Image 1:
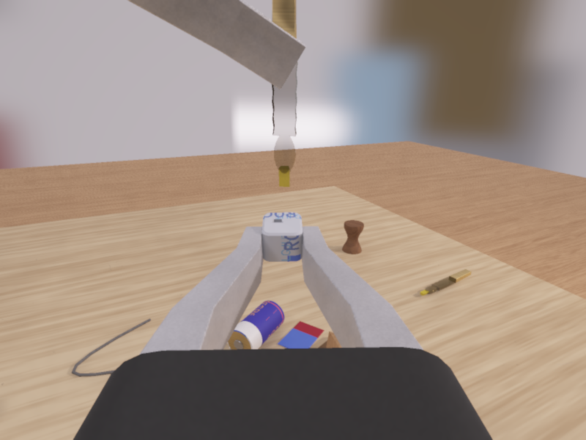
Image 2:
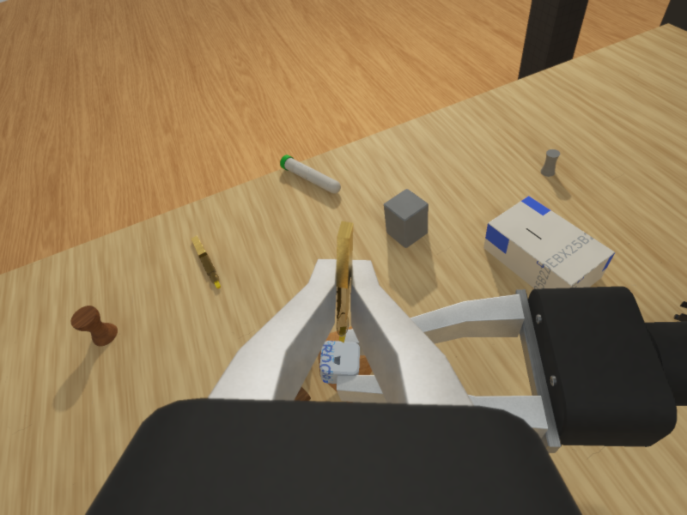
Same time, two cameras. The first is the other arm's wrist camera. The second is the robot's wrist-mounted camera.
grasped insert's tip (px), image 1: [284, 185]
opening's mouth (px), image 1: [277, 220]
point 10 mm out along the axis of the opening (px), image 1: [277, 202]
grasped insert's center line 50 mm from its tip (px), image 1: [284, 70]
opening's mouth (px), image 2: [337, 360]
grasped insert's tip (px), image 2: [342, 338]
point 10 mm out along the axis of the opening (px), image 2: [337, 352]
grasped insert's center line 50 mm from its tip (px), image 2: [343, 286]
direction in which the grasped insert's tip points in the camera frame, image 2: [-0.01, 0.60, 0.80]
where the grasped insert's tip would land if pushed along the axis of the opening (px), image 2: [341, 354]
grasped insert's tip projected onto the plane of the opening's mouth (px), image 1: [284, 223]

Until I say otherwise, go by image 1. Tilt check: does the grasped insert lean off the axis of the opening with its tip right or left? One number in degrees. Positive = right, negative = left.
0

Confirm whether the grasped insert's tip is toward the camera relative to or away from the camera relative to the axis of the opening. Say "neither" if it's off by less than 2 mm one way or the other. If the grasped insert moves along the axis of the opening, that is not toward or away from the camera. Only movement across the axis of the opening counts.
toward

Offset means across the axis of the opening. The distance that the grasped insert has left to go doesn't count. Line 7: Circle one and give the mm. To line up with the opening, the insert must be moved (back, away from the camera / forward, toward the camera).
Back, away from the camera, 2 mm

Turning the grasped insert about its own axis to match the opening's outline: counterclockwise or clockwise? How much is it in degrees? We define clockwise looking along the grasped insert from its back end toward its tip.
counterclockwise, 9°

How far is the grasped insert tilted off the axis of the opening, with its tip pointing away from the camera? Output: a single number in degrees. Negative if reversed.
0

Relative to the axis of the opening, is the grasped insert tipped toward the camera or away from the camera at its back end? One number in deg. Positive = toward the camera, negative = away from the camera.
0

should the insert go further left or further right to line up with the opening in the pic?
further left
